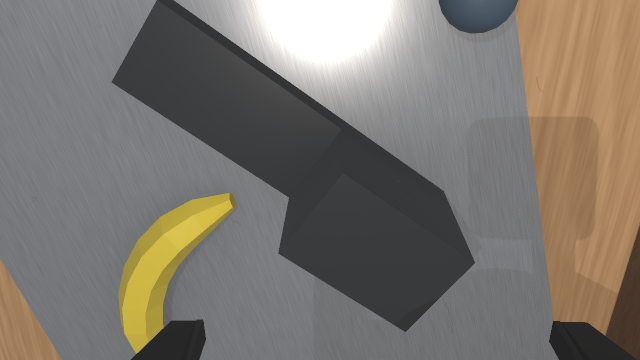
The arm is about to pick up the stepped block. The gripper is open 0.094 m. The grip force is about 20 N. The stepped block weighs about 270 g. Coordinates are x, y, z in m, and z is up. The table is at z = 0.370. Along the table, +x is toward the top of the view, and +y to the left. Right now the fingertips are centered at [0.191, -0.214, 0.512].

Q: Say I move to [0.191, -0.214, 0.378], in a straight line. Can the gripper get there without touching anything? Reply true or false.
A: false

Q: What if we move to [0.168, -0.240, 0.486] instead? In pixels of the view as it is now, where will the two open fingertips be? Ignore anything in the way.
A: [306, 332] and [587, 333]

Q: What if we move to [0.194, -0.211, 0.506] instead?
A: [201, 304] and [537, 305]
